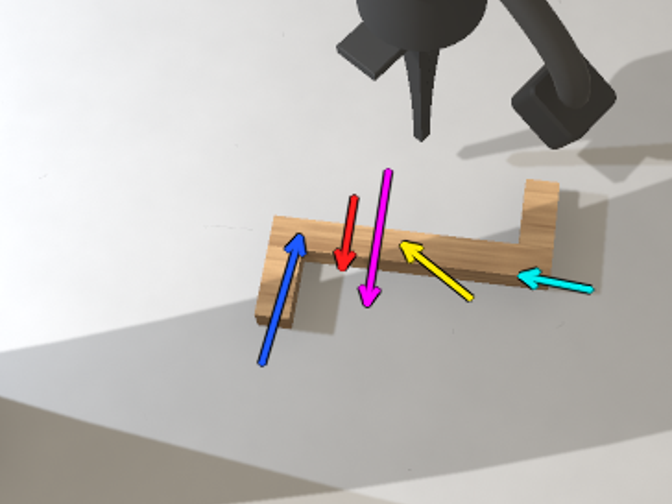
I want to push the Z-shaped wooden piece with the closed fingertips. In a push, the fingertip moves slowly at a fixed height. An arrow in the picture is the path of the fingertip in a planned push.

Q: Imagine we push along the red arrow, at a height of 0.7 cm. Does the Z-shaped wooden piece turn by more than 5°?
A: Yes.

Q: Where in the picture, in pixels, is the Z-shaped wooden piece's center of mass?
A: (410, 252)

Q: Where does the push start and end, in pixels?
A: From (354, 198) to (342, 267)
